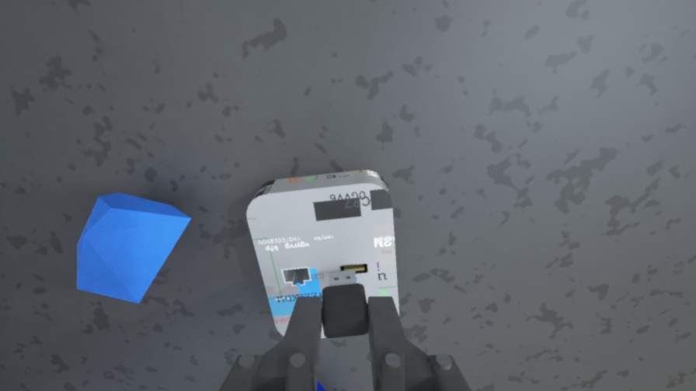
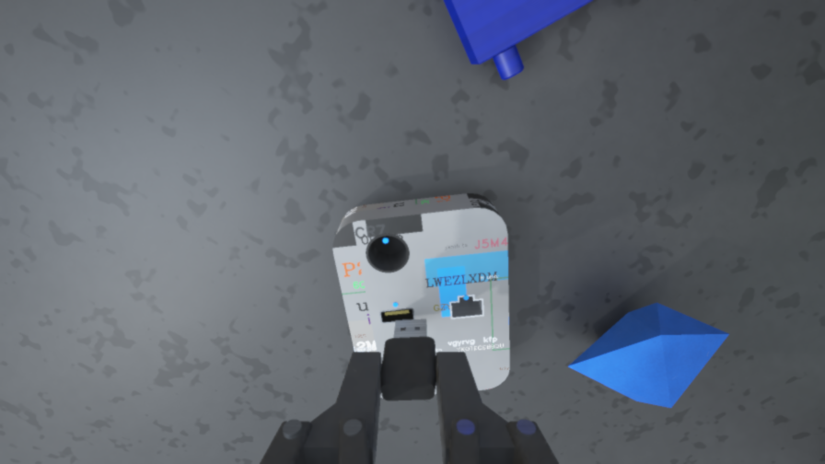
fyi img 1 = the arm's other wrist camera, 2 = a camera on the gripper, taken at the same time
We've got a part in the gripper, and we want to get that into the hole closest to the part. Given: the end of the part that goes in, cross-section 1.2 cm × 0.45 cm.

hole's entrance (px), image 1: (354, 269)
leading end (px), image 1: (342, 274)
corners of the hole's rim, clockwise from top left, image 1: (340, 266), (367, 263), (368, 272), (341, 275)
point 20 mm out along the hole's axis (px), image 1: (355, 298)
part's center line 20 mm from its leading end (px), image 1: (344, 304)
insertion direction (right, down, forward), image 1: [0.00, -0.40, 0.92]
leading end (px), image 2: (411, 324)
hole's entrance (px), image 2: (397, 315)
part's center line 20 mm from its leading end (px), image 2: (409, 361)
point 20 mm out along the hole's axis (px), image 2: (395, 349)
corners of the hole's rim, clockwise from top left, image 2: (380, 311), (412, 308), (413, 319), (382, 322)
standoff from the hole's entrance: 5 mm
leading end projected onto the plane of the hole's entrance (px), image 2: (411, 316)
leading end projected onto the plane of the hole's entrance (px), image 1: (342, 268)
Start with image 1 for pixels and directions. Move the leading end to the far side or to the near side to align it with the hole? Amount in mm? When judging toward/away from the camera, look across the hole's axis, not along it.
1 mm to the far side
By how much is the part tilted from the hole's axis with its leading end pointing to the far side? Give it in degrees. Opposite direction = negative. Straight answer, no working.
1.2
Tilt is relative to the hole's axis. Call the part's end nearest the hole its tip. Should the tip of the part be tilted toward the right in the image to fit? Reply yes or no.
yes
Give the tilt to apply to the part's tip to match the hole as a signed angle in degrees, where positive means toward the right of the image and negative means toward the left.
+2.5°
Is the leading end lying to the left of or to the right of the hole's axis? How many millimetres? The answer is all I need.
6 mm left
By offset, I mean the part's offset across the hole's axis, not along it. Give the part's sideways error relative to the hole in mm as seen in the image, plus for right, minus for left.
-6 mm
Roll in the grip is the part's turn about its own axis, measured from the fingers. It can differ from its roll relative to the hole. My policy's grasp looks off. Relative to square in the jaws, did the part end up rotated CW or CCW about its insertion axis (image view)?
CCW
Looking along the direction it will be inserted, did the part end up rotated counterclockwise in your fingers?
Yes
